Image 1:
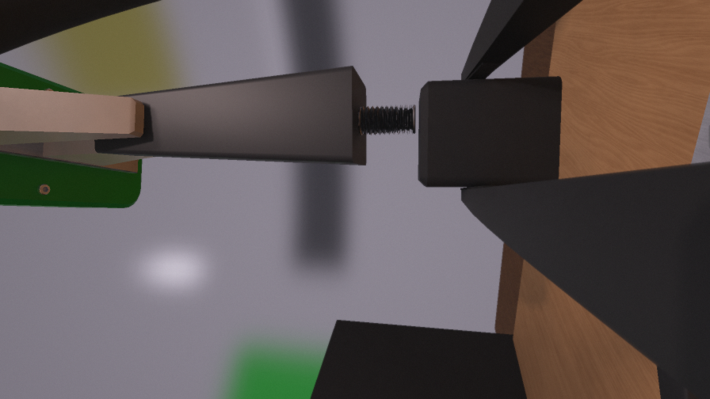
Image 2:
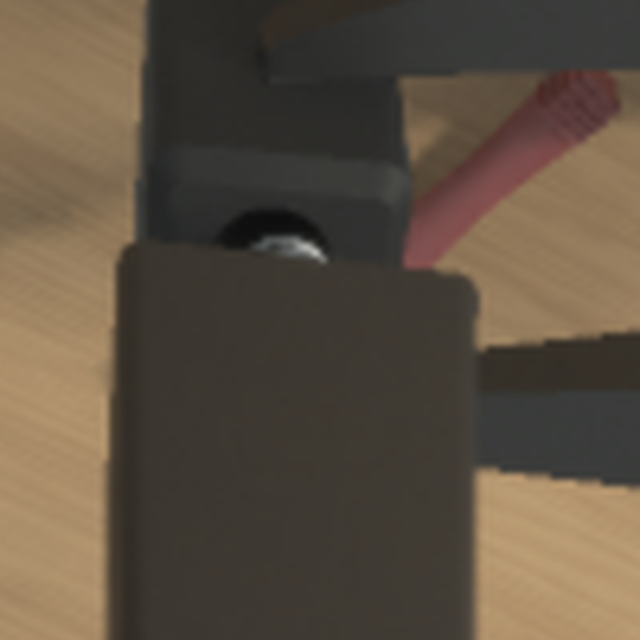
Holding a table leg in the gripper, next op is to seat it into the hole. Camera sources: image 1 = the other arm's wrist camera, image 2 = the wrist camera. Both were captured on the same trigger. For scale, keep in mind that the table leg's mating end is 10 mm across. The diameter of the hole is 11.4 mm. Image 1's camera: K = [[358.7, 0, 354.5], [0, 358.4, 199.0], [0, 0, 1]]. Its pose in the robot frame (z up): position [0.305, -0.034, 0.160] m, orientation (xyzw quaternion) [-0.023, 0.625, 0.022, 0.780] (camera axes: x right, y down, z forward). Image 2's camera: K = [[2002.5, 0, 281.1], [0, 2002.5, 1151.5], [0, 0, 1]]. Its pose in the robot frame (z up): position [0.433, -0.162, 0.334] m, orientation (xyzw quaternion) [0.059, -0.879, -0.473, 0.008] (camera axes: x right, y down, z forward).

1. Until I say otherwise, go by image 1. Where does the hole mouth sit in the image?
[419, 117]

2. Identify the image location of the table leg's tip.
[415, 119]

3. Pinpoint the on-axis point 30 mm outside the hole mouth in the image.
[332, 119]

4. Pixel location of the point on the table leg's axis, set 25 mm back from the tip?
[342, 121]

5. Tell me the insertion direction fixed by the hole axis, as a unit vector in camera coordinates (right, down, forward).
[0.99, 0.01, -0.14]

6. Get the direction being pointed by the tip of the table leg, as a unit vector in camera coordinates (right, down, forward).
[0.98, 0.01, -0.18]

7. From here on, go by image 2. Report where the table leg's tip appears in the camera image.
[281, 283]

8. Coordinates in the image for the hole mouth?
[269, 265]

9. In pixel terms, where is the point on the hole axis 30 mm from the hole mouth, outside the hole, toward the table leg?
[280, 478]

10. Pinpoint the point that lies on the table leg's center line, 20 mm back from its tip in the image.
[281, 422]

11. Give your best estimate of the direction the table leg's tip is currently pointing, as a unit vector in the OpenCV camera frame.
[0.00, -0.84, 0.55]

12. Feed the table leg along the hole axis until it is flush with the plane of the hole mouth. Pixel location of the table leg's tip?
[281, 275]

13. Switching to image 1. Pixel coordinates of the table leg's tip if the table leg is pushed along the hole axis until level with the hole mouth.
[419, 119]

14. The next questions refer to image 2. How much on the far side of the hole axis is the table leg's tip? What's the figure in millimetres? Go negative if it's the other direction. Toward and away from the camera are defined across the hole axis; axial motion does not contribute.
1.0

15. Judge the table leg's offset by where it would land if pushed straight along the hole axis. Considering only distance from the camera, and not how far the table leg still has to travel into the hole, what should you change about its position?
Move it closer to the camera

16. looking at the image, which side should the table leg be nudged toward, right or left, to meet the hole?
left

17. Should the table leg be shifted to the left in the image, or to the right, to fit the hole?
It should be shifted to the left.

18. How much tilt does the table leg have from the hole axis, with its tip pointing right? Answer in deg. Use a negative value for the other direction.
2

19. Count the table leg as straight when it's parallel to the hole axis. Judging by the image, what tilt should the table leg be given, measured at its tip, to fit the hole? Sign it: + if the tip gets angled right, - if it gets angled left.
-2°

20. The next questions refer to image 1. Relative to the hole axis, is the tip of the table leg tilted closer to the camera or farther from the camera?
Closer

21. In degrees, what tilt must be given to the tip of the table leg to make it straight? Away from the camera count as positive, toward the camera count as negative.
+2°

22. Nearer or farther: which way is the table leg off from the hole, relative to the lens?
Nearer

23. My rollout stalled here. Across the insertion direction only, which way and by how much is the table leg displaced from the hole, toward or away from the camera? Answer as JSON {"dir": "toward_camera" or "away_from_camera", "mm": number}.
{"dir": "toward_camera", "mm": 1.3}
